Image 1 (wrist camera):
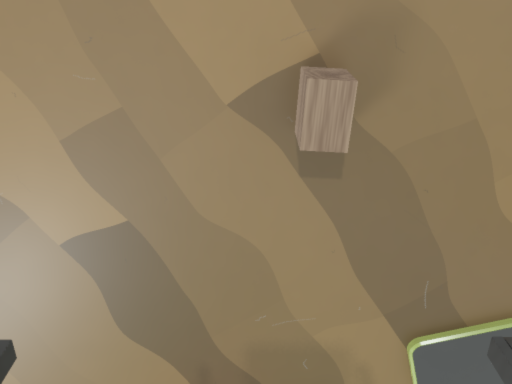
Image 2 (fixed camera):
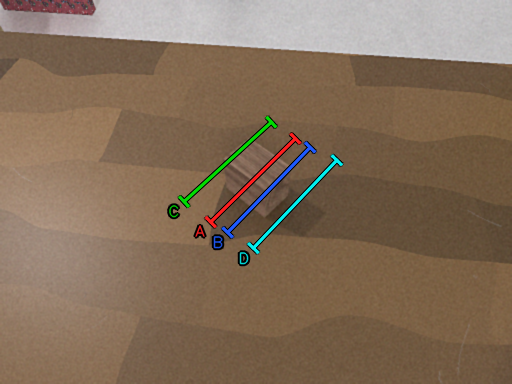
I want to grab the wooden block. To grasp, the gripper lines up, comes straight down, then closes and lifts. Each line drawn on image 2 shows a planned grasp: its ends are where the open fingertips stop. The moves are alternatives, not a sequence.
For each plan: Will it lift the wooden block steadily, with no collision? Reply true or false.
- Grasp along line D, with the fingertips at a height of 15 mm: false
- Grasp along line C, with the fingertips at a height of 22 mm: false
